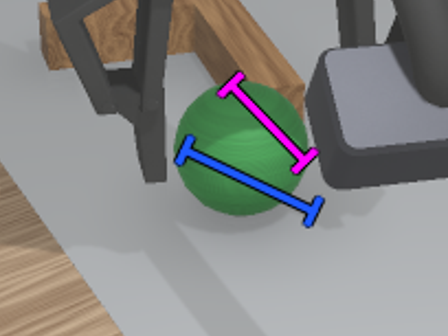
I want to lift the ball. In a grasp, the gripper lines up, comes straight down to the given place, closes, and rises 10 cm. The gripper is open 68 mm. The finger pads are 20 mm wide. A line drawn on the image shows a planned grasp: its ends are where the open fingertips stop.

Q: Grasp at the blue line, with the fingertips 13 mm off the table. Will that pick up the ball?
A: Yes.
